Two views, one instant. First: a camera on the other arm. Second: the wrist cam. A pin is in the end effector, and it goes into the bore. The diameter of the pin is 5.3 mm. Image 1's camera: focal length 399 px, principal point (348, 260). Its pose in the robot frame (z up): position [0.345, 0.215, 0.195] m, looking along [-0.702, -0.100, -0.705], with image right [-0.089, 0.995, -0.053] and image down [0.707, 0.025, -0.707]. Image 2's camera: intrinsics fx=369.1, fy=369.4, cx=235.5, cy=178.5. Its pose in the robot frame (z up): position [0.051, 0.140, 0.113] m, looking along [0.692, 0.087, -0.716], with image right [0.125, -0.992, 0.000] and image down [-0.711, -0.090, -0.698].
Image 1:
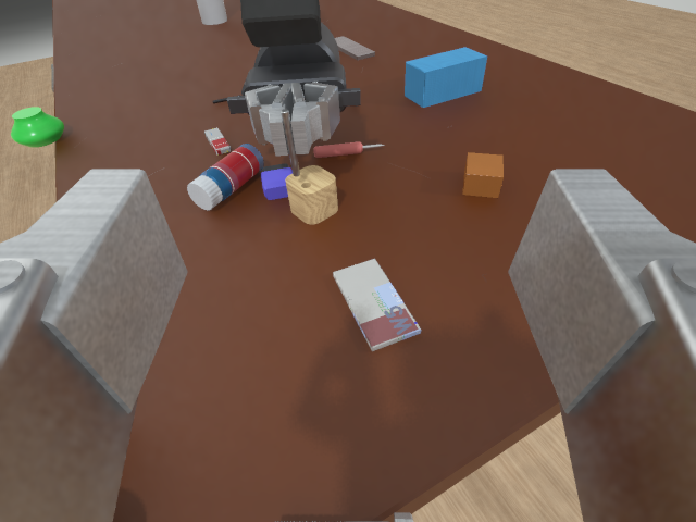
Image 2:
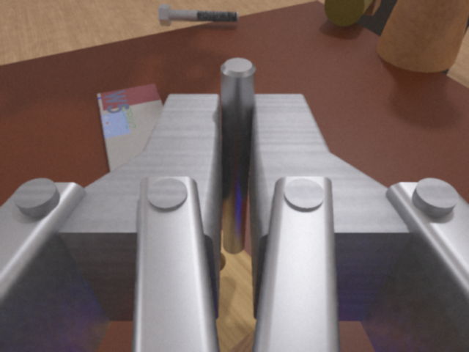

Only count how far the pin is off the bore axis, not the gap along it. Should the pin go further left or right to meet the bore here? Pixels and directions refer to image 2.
left
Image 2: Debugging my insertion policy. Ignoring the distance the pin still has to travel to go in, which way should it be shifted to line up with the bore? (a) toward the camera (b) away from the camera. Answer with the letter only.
b
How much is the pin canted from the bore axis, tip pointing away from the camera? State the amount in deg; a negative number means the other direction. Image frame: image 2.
0
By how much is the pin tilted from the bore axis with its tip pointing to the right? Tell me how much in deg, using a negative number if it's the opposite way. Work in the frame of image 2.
-1
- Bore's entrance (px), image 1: (306, 185)
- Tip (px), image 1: (296, 175)
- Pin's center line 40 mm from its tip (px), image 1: (286, 122)
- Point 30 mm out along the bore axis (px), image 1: (300, 148)
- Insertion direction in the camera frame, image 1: [0.05, 0.71, 0.71]
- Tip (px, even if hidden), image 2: (233, 246)
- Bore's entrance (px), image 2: (212, 261)
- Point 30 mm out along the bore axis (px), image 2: (205, 182)
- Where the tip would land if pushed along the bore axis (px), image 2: (233, 264)
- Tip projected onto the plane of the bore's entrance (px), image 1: (298, 185)
